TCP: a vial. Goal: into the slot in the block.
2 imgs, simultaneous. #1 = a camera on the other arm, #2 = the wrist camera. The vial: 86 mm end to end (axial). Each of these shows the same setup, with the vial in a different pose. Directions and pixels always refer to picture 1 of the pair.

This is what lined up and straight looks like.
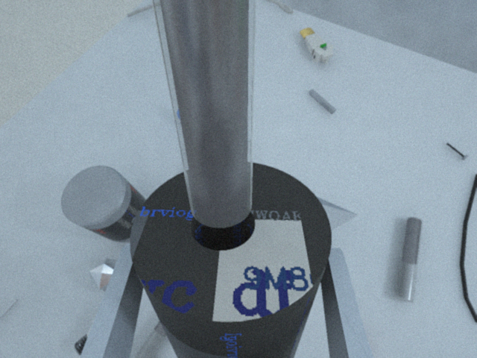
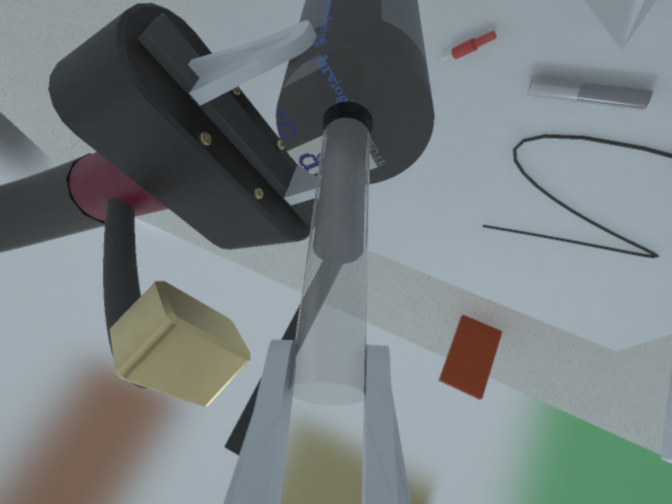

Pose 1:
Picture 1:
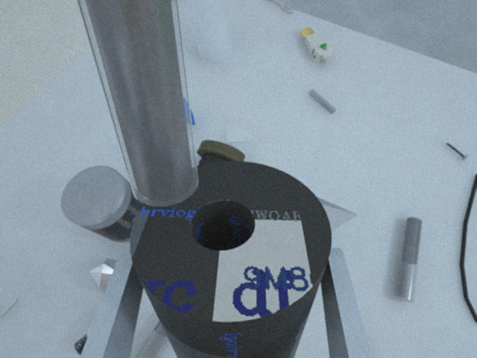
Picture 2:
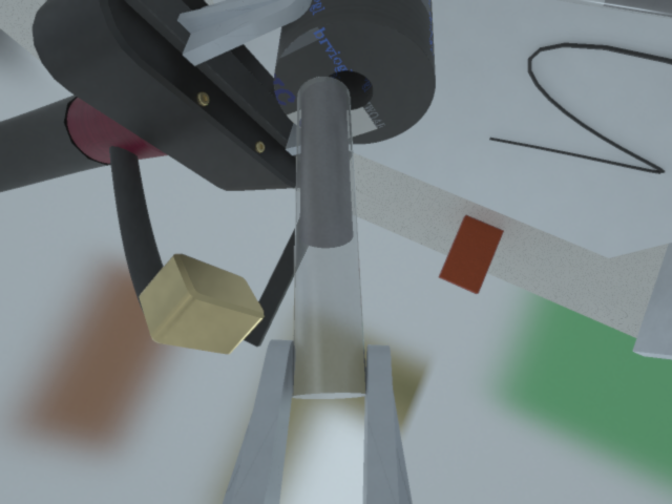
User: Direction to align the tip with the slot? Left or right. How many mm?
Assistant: 12.9 mm right
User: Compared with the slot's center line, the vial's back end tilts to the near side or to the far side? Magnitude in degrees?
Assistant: 5 degrees to the far side
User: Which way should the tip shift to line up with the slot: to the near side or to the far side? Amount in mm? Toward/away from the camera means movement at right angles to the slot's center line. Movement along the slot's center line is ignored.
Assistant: 3.5 mm to the near side
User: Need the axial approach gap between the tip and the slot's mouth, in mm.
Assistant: 13.3

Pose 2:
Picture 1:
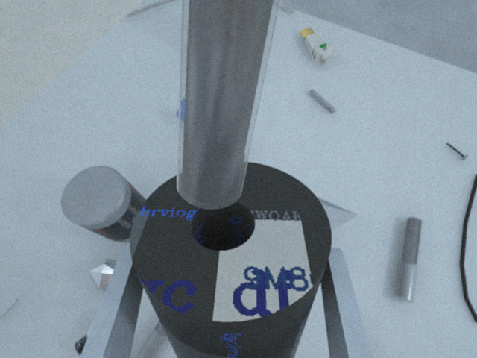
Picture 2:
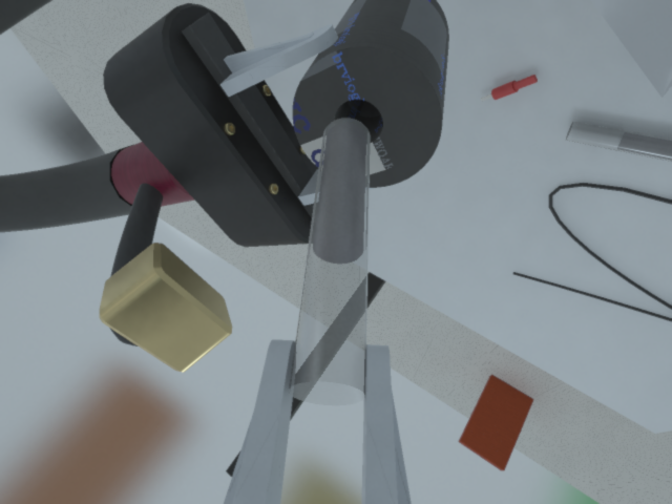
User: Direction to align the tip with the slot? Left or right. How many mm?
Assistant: 2.6 mm right
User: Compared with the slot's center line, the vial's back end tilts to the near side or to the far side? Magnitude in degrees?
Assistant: 4 degrees to the far side
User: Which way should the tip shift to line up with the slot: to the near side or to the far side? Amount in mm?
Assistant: 0.1 mm to the far side
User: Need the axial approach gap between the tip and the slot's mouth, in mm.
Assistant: 13.4

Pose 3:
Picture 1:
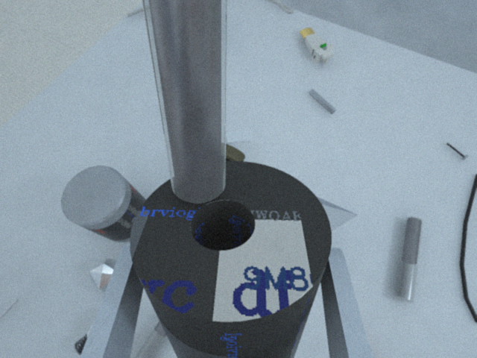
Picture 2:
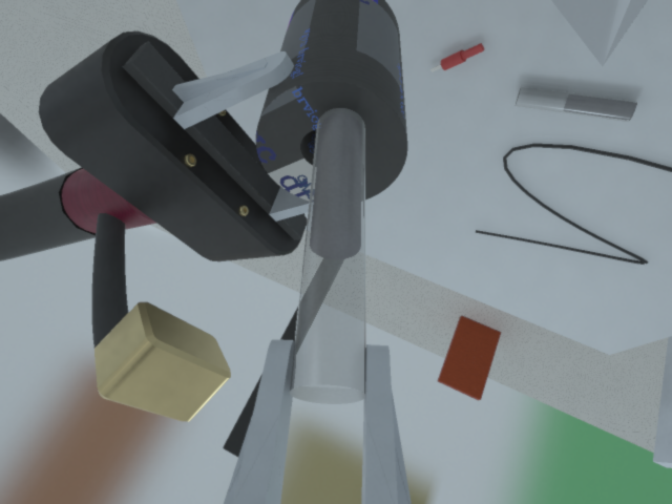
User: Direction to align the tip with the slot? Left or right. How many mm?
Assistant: 5.6 mm right
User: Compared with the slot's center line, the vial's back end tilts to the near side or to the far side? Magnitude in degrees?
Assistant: 1 degree to the near side
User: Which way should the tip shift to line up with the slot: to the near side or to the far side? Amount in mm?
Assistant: 12.7 mm to the near side
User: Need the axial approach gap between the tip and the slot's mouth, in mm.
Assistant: 3.6

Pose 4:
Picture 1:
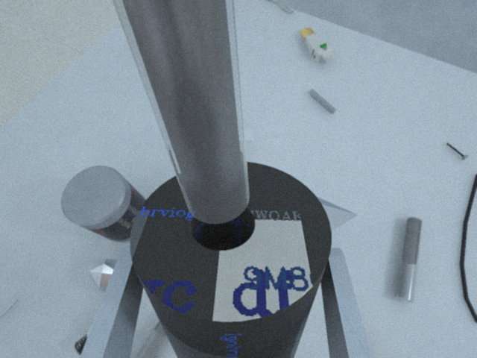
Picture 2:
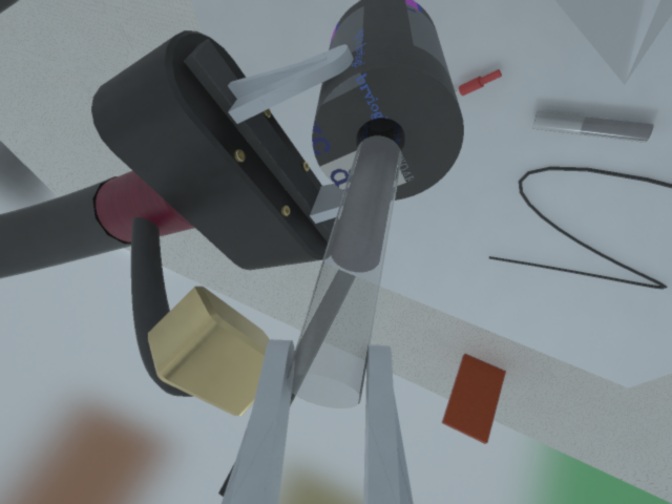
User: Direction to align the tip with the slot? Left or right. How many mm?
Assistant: 0.6 mm right
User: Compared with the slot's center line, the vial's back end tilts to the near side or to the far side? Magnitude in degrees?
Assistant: 7 degrees to the near side
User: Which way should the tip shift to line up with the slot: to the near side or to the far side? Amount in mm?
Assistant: 0.3 mm to the far side
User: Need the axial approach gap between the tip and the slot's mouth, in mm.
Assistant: 9.8
